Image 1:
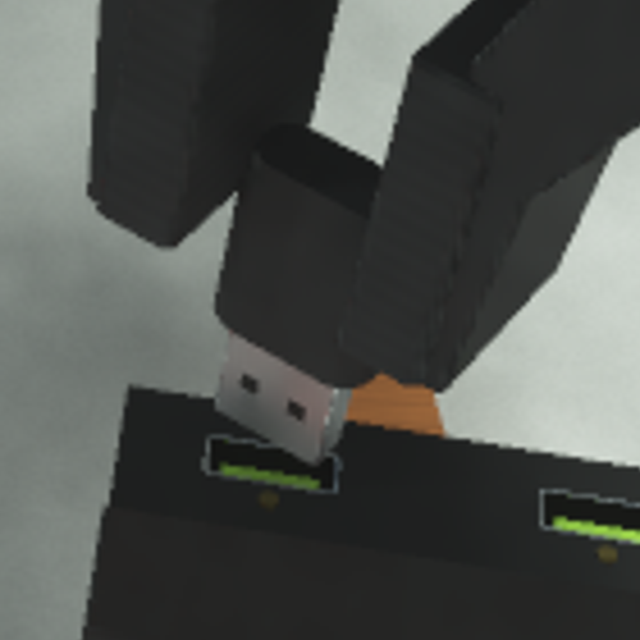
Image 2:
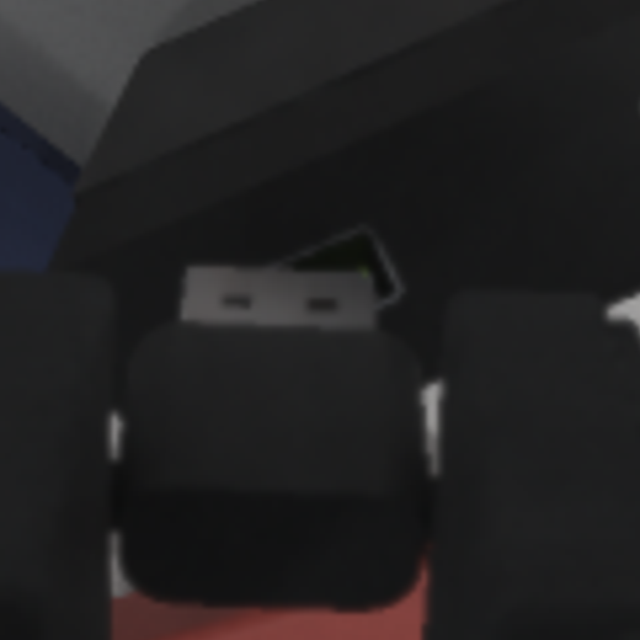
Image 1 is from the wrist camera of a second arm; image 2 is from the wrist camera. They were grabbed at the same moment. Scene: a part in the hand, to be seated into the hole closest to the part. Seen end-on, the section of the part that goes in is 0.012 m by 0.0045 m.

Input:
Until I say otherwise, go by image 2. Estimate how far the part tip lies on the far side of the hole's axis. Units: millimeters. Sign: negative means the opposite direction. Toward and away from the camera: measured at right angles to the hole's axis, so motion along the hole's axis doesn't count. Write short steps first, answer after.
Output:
Image 2: leading end at x=279, y=300, hole at x=297, y=297
Image 1: leading end at x=275, y=425, hole at x=272, y=464
Let g be the gap along the axis, d the offset away from image 2's camera, and s the offset to the right in image 2
s ≈ -1.2 mm
In image 2 it looks 0.3 mm out along the axis: 0.35 g + 0.94 d + 0.01 s = 0.3
In image 1 it looks 3.7 mm out along the axis: 0.74 g - 0.59 d - 0.32 s = 3.7
Solving: g = 3.7 mm, d = -1.0 mm
Answer: -1.0
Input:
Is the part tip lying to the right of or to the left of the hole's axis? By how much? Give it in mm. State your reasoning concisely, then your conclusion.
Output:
Leading end at x=279, y=300, hole at x=297, y=297
Gap along the axis ≈ 3.7 mm
Pushed straight in, it lands at x=282, y=280
Its miss has a component of 17.6 px to the left
Scale that way ≈ 15.09 px/mm
Offset = 17.6 / 15.09 = 1.2 mm
Answer: Left, 1.2 mm
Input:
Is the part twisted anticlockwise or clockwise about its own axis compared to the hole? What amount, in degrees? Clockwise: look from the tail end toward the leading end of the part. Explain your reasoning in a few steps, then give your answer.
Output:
Across its leading end, its midline runs from x=186, y=296 to x=372, y=304
Matched to the hole, that would run from x=196, y=335 to x=363, y=263
So it's rolled about 28° clockwise
Answer: Clockwise, 28°
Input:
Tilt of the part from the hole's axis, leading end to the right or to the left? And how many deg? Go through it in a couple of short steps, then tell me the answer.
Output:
Leading end at x=279, y=300
30 mm back along its center line: x=270, y=529
If it were straight, that would be at x=247, y=503
The difference has a component of 26.6 px to the right
At about 19.6 px/mm, that's 26.6 / 19.6 = 1.4 mm
Its tail end leans asin(1.4 / 30) = 3° that way, so its leading end points to the left
Answer: Left, 3°
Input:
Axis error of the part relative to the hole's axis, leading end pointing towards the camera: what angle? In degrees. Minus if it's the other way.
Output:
3
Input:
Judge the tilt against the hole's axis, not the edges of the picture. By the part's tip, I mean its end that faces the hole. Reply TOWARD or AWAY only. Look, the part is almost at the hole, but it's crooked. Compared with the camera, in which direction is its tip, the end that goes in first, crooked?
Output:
TOWARD
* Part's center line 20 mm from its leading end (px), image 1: x=312, y=274
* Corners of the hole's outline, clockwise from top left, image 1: x=210, y=437, x=336, y=457, x=333, y=492, x=206, y=471
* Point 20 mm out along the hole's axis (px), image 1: x=307, y=307
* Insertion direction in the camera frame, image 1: [-0.10, 0.69, 0.72]
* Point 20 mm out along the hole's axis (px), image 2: x=281, y=418
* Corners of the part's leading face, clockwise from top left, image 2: x=187, y=264, x=373, y=272, x=370, y=335, x=185, y=327
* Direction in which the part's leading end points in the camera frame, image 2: [-0.04, -0.16, 0.99]
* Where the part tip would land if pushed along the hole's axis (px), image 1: x=269, y=453
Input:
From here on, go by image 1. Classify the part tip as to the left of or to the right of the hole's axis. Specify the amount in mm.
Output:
Left, 0.5 mm
